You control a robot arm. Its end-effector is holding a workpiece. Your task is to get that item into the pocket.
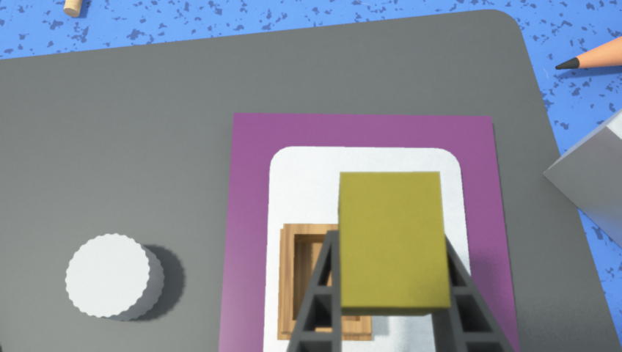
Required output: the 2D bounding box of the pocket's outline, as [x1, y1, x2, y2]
[292, 233, 360, 321]

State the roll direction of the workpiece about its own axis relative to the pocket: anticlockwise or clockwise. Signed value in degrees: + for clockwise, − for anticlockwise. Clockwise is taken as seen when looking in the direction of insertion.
0

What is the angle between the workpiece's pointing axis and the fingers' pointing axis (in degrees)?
67

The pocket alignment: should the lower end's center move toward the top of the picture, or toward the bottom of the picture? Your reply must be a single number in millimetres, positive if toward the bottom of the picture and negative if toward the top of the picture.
-2.2

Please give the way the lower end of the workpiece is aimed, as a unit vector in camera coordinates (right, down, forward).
[0.03, 0.32, 0.95]

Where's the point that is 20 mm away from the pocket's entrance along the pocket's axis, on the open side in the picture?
(328, 267)

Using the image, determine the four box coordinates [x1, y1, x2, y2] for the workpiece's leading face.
[337, 208, 423, 316]

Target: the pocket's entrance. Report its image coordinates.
(326, 276)

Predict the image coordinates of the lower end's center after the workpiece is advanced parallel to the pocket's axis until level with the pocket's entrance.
(360, 282)

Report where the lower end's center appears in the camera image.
(378, 260)

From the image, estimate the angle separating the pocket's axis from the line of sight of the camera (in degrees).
9

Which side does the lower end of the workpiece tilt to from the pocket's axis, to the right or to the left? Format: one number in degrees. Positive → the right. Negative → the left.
3

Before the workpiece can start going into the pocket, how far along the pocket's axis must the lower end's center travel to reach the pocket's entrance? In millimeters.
Hard to tell from nearly end-on: roughly 28 to 48 mm. A look from the side would settle it.
